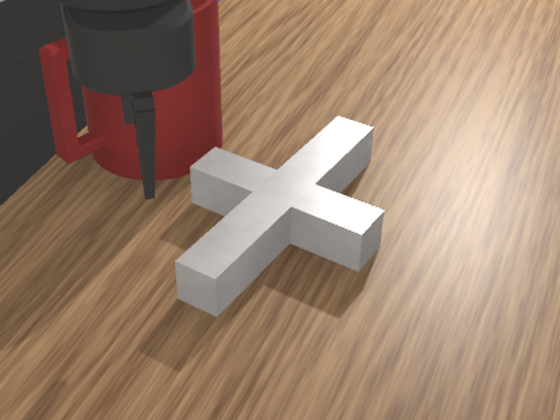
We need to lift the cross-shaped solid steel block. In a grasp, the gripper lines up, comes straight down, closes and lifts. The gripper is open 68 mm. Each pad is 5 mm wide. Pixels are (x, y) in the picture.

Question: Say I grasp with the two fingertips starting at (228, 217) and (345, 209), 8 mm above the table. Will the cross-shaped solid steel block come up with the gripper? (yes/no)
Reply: yes
